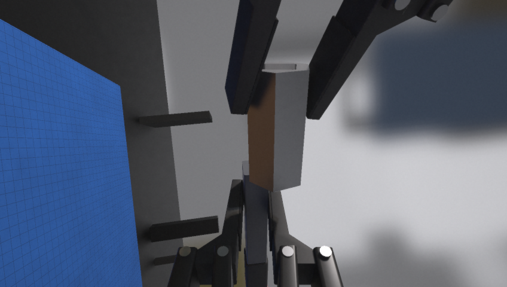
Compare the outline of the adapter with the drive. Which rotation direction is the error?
Clockwise
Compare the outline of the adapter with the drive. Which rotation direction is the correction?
Counterclockwise
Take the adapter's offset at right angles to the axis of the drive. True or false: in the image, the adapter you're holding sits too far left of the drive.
False
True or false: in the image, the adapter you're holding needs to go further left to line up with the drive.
True
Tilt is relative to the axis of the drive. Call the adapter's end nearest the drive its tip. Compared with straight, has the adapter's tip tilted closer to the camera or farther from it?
Closer to the camera.
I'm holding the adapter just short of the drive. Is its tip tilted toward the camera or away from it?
Toward the camera.
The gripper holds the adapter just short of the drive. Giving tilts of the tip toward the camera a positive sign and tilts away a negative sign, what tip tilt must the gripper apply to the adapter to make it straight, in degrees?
-4.4°
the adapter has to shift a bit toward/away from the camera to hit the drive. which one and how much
away, 14.1 mm
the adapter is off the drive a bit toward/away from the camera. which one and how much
toward, 14.1 mm
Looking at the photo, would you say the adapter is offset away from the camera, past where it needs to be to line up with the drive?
No
